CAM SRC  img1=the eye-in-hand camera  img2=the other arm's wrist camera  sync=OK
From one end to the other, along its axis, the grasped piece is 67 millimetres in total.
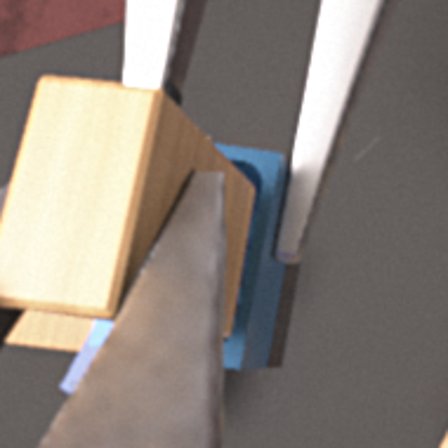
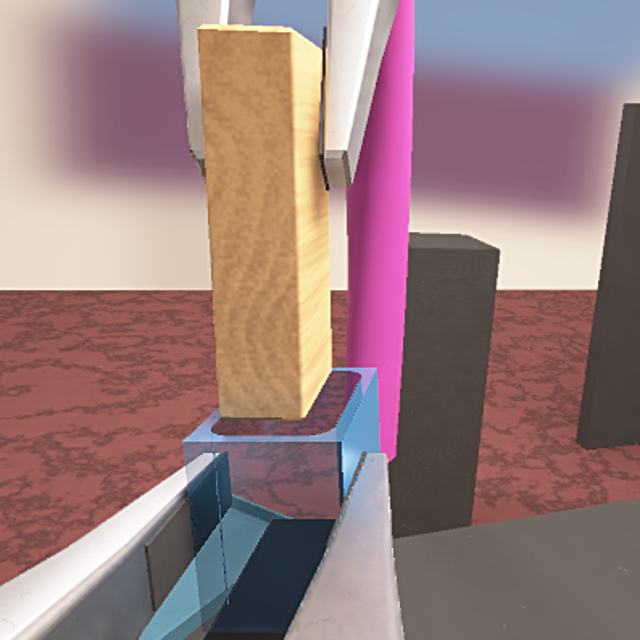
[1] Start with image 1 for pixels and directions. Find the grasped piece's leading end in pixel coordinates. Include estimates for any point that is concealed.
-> (202, 255)
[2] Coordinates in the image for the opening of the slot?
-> (188, 245)
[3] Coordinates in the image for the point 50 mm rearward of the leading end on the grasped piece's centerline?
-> (117, 211)
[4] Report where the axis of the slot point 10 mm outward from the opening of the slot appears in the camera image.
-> (176, 238)
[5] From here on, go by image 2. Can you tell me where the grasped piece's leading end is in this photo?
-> (281, 394)
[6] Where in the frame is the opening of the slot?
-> (294, 399)
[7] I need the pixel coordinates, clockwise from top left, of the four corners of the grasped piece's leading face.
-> (264, 373), (327, 374), (300, 420), (224, 419)
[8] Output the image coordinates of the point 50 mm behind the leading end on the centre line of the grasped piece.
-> (271, 134)
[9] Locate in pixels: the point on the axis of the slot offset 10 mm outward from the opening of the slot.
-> (290, 350)
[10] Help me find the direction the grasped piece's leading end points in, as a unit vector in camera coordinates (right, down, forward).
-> [-0.03, 0.98, 0.21]
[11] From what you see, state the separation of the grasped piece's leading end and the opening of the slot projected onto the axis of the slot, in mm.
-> 0 mm
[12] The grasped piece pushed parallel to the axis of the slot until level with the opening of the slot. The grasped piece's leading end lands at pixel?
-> (281, 396)
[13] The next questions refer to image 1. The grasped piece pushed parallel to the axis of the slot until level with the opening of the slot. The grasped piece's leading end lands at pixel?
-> (203, 255)
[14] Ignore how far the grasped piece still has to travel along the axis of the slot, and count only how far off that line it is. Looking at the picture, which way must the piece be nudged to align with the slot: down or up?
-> Up
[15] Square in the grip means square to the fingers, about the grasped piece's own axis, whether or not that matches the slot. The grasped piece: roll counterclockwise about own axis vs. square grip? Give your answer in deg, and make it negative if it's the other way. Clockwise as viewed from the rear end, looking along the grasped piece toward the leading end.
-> -5
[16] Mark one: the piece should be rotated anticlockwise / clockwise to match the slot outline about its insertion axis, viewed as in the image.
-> clockwise
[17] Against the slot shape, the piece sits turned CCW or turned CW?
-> CCW
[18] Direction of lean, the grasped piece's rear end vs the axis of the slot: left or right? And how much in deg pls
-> left, 2°
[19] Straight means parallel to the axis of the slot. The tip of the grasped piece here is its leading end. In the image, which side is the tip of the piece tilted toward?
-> Right
